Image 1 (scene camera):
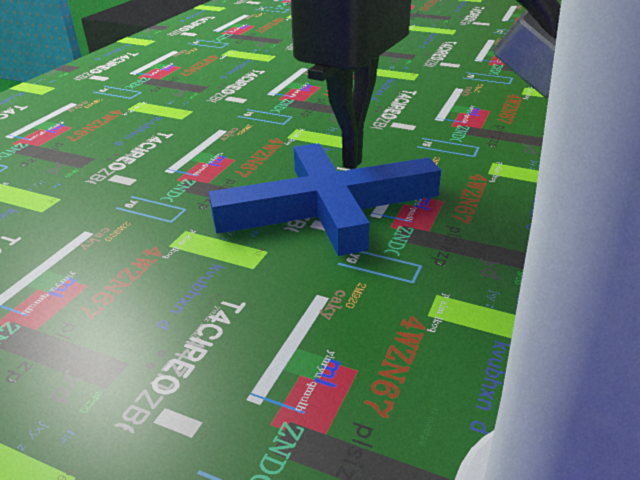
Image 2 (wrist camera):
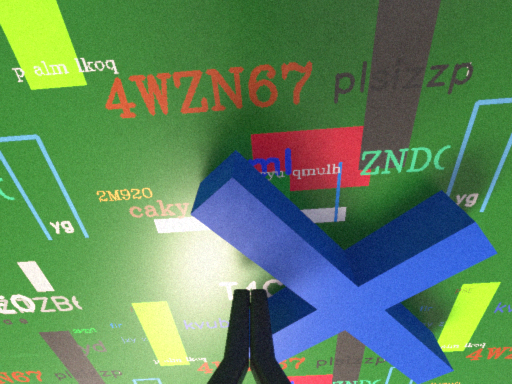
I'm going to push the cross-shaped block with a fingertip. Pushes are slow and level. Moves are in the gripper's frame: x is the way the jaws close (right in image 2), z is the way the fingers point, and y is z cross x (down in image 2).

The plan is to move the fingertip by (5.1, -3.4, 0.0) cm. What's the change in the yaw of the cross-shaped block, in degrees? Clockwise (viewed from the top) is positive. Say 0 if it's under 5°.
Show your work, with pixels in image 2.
The push goes from (250, 296) to (387, 236).
In image 2, it goes mostly right.
The center of mass is at (344, 289). Projected to the push's height, it's at (345, 293).
The push's line passes above the center of mass.
Pushing right, above the center of mass, turns it clockwise.
Answer: 33

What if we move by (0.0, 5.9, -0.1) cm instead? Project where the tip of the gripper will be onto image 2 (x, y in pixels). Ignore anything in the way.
(249, 369)

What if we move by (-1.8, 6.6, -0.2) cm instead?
(216, 379)
